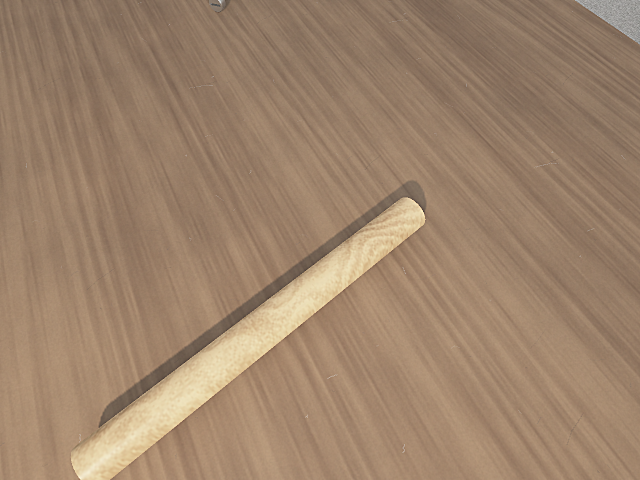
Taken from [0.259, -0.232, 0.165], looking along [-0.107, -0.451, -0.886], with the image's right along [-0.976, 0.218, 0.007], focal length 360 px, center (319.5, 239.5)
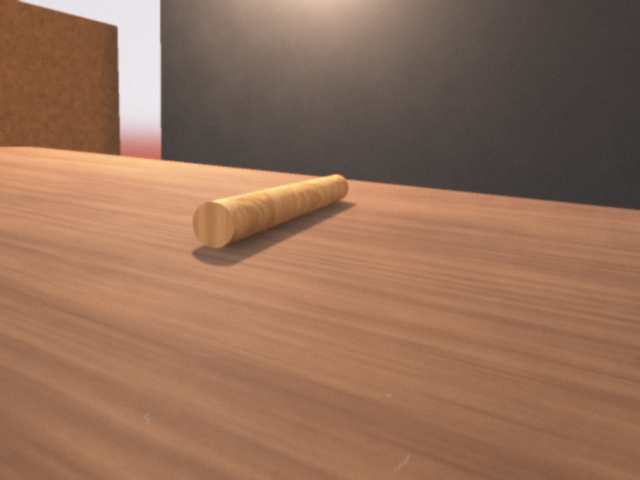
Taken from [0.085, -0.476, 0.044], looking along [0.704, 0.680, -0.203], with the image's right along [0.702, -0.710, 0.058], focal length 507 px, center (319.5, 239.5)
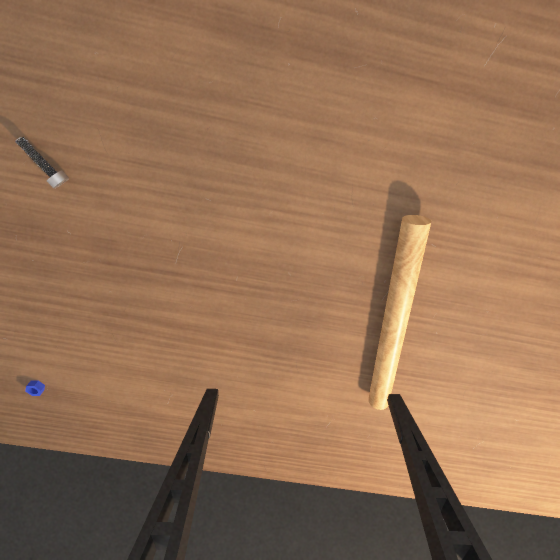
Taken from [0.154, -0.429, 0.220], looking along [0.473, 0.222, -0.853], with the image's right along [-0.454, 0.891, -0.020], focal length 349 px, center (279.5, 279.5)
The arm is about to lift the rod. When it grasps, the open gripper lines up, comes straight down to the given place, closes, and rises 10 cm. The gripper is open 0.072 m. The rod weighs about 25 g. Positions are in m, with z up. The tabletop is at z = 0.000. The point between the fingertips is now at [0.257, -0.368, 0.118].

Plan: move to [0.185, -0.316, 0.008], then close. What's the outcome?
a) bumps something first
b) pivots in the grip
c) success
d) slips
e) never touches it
e
